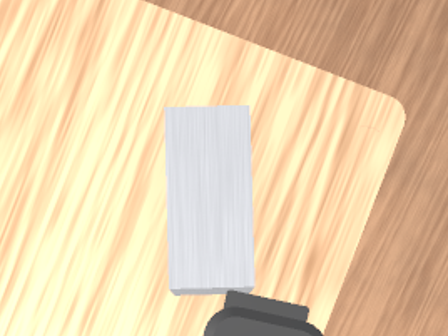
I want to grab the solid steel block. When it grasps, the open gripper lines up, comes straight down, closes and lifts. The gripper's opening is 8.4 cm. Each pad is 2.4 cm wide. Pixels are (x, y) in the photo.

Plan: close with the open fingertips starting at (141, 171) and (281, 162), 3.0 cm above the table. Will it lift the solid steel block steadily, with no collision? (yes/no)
no
